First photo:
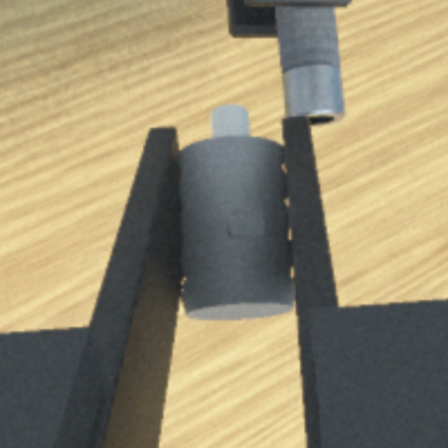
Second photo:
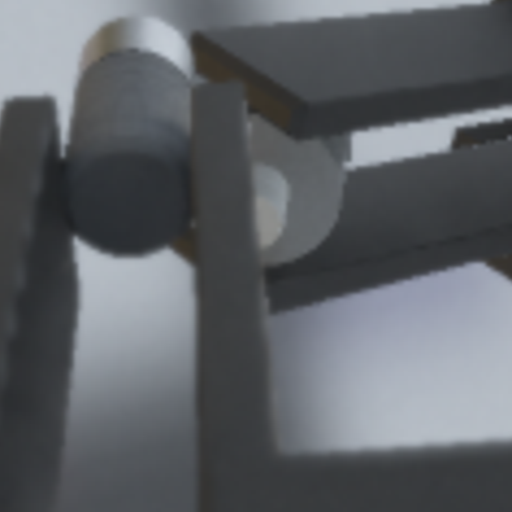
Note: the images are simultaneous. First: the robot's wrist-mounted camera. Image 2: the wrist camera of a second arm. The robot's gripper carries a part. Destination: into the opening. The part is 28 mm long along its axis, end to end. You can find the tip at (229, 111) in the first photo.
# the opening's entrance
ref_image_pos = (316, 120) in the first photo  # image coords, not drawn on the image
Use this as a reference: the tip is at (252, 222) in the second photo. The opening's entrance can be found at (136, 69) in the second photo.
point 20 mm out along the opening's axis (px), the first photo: (328, 246)
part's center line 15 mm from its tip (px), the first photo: (234, 213)
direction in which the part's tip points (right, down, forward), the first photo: [-0.07, -0.94, 0.33]
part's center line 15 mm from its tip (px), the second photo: (268, 155)
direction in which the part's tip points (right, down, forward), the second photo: [-0.11, 0.42, -0.90]
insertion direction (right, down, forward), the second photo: [0.03, 0.46, -0.89]
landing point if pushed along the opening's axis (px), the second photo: (252, 225)
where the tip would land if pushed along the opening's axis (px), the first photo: (229, 108)

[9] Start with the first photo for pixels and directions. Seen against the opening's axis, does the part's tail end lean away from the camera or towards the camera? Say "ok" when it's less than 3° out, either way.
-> towards

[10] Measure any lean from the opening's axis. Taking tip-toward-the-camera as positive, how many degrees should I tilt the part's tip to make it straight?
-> 9 degrees

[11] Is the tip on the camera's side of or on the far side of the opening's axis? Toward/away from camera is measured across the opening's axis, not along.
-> camera's side

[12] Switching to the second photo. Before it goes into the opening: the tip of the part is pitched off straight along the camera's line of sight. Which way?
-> Toward the lens
